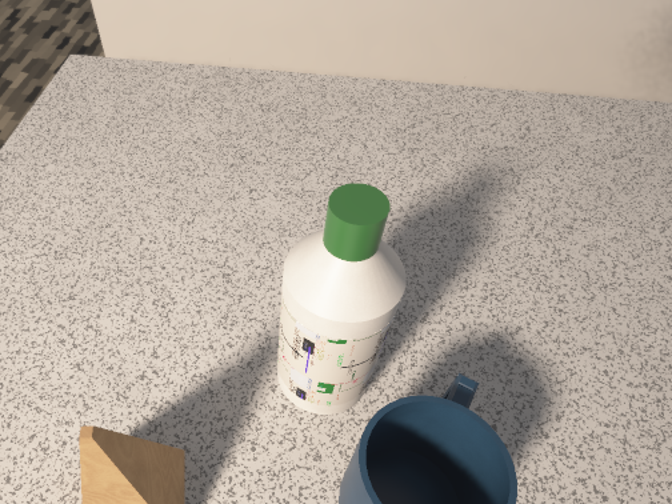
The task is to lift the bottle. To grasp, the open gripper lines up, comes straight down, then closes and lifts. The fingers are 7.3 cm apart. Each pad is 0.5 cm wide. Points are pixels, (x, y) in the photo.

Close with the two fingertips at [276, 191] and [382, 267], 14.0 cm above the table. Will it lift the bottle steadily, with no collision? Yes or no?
Yes
